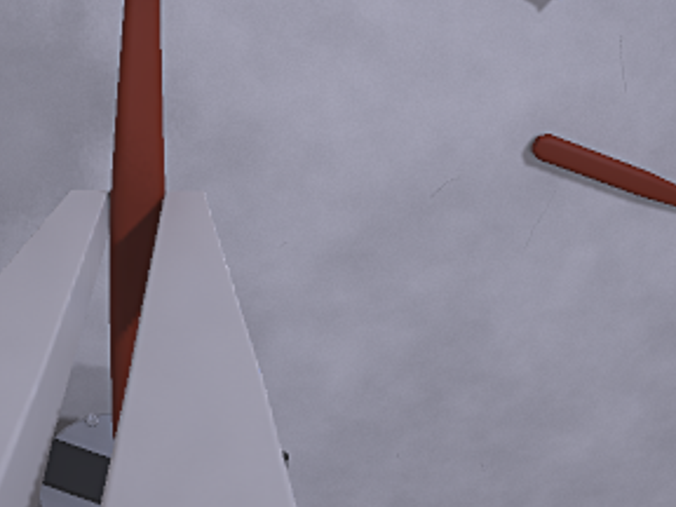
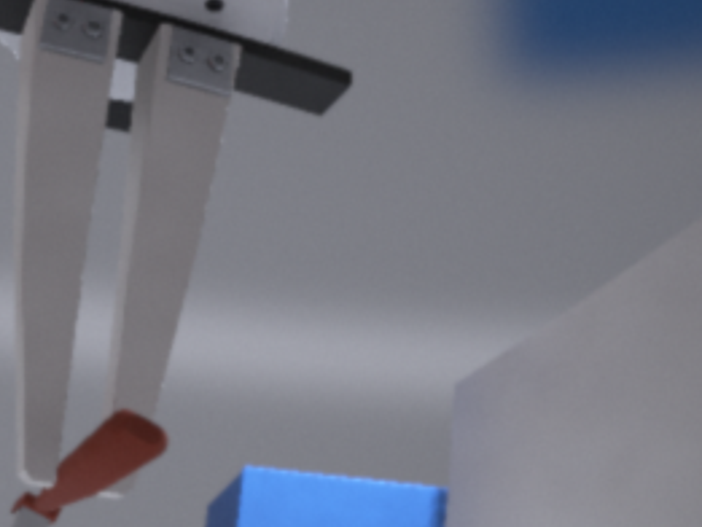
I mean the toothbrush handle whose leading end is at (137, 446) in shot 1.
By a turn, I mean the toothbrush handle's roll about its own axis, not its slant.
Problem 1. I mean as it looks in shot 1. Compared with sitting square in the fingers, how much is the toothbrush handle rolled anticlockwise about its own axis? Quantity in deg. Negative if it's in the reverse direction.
19
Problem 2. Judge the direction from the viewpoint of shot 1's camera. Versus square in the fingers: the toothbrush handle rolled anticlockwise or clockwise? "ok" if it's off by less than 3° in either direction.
Anticlockwise
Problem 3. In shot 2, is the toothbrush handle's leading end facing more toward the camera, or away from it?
Toward
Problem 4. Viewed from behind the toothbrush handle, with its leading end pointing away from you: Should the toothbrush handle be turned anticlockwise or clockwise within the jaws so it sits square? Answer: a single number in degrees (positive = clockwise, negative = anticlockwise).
19
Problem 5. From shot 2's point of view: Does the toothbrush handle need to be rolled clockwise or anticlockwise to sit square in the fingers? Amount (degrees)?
19° anticlockwise
